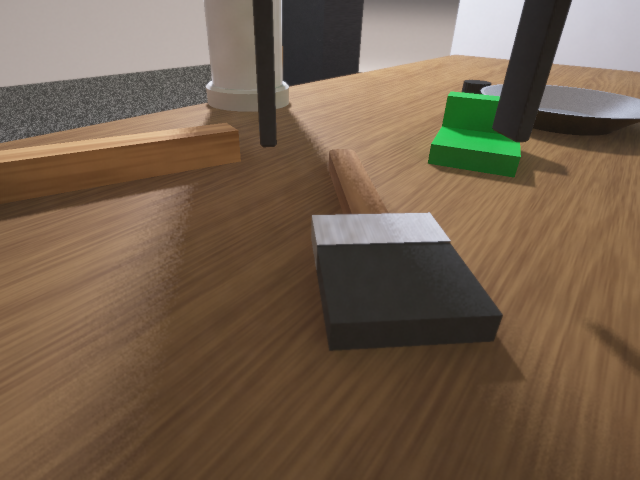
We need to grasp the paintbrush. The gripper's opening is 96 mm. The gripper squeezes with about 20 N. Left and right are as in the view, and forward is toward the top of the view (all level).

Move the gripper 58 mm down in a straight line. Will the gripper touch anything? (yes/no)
yes
